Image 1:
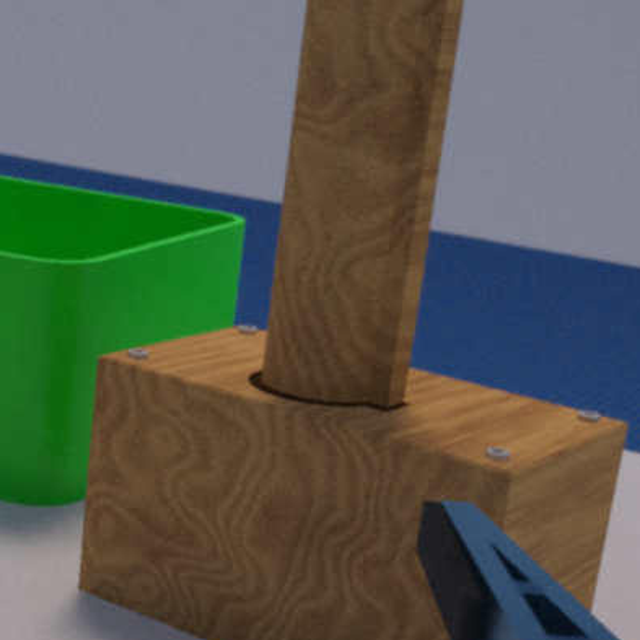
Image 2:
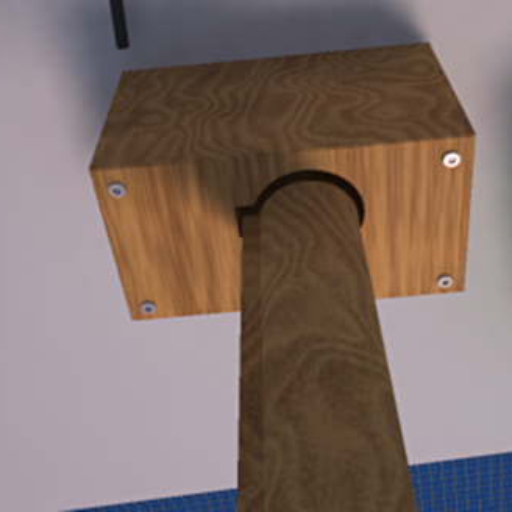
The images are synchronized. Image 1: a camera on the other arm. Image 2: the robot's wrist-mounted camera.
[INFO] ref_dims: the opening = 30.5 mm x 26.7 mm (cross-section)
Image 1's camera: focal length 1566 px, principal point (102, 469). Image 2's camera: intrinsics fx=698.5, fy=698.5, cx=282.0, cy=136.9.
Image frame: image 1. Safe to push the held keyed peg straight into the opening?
Yes. It's lined up and straight, so guide it straight in.
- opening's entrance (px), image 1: (318, 386)
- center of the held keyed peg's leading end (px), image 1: (323, 384)
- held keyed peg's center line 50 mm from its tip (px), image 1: (359, 114)
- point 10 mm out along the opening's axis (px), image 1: (325, 334)
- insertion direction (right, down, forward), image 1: [-0.08, 0.95, 0.31]
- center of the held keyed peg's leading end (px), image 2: (308, 220)
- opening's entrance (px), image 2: (308, 215)
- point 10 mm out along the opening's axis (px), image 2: (311, 243)
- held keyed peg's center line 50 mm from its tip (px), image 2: (327, 399)
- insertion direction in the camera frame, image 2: [-0.04, -0.53, 0.85]
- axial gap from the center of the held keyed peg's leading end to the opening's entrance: 0.2 mm
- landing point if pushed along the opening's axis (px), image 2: (308, 220)
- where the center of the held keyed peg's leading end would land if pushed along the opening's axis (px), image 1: (323, 385)
